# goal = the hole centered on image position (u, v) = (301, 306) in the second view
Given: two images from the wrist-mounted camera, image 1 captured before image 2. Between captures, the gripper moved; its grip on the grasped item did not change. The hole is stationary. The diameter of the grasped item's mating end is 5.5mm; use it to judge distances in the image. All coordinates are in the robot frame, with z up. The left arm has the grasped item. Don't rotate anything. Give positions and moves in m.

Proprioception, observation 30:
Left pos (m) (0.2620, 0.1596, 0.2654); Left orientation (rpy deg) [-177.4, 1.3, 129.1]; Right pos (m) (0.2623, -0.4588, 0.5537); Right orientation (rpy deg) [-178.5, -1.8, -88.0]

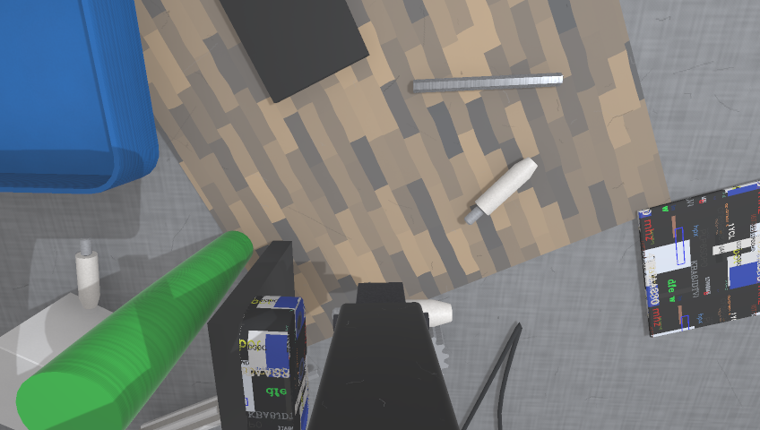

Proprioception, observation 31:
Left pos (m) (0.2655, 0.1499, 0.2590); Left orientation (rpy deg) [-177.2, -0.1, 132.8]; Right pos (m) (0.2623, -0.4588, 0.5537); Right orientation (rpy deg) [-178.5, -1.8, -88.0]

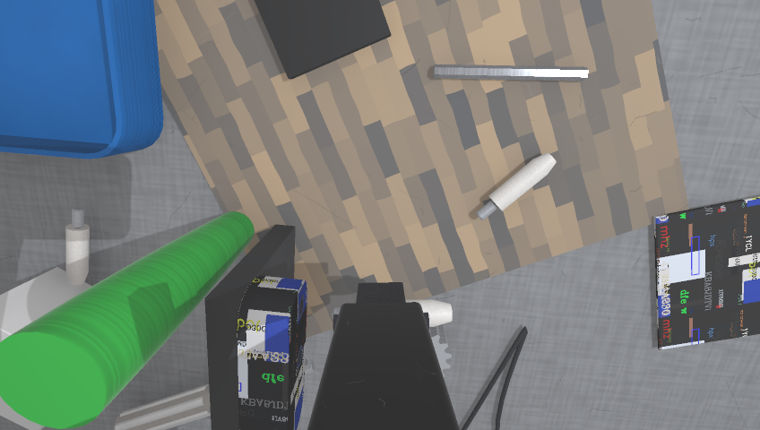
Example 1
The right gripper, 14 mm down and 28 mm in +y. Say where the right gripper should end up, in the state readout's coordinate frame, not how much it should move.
(0.2623, -0.4308, 0.5397)
